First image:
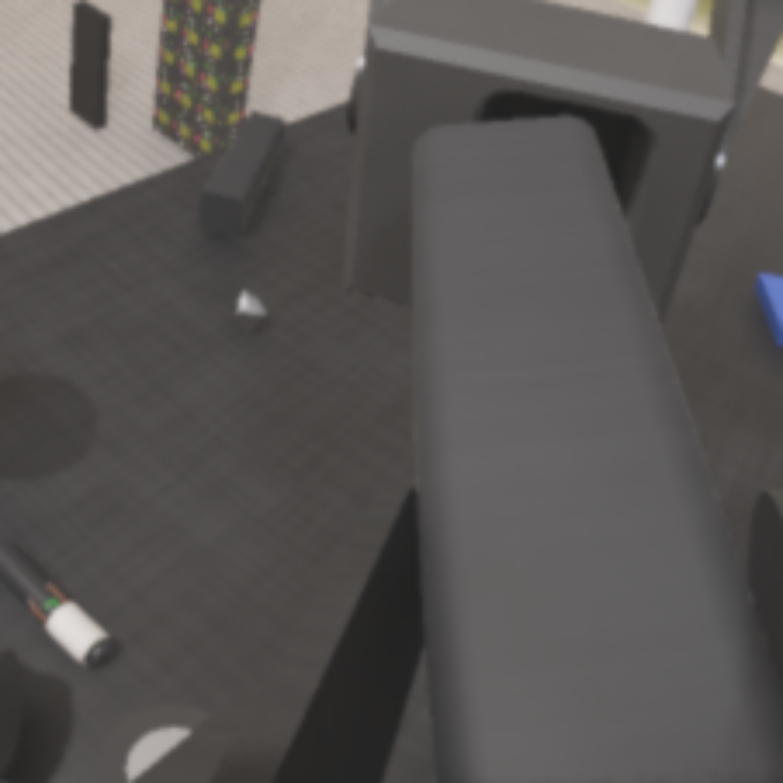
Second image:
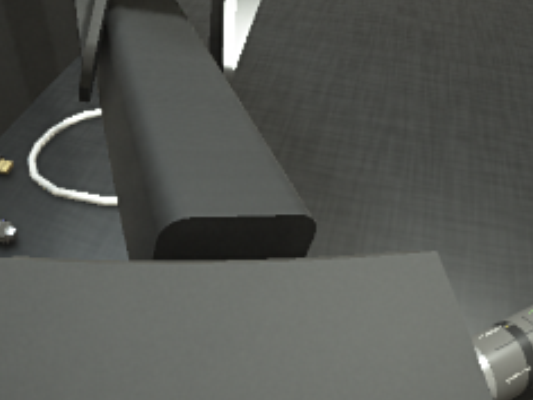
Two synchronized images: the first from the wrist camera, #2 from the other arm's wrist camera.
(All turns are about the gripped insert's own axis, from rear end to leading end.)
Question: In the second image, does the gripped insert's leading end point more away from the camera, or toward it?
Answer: toward

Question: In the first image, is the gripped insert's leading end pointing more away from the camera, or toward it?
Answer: away

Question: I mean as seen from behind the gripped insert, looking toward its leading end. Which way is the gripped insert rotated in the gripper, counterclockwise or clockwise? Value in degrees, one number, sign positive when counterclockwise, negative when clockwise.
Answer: -0.6
